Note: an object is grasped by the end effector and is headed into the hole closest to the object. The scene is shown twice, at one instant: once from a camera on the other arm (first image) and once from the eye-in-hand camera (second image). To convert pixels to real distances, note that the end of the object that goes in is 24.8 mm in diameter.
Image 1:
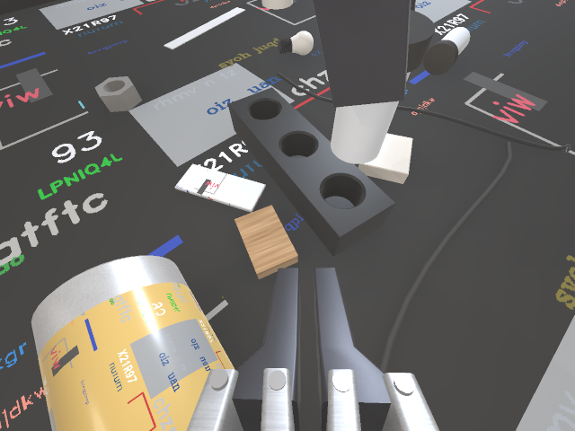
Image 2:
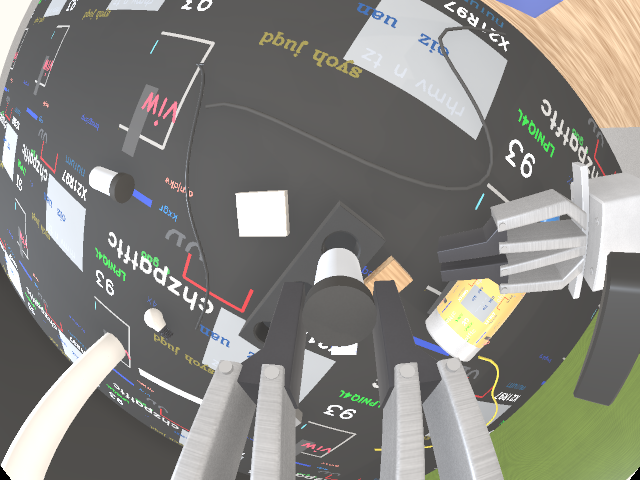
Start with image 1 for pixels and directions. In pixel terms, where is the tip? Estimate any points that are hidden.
(354, 147)

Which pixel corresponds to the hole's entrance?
(342, 190)

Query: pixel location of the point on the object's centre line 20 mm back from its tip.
(363, 113)

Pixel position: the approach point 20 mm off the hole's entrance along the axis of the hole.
(348, 167)

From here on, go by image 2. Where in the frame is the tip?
(338, 267)

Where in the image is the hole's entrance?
(341, 249)

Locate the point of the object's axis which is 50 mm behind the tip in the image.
(339, 313)

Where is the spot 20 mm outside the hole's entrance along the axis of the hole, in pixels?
(341, 259)

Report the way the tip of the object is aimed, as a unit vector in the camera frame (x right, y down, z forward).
[0.06, -0.24, 0.97]

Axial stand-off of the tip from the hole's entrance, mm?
32.8 mm

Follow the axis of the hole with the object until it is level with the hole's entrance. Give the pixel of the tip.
(338, 249)

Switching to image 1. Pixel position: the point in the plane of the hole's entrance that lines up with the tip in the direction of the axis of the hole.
(343, 187)

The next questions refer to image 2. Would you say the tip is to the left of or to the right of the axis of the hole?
Left

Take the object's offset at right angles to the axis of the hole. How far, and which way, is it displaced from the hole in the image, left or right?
2.2 mm left

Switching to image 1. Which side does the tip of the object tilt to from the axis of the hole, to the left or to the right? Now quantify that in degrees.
0°
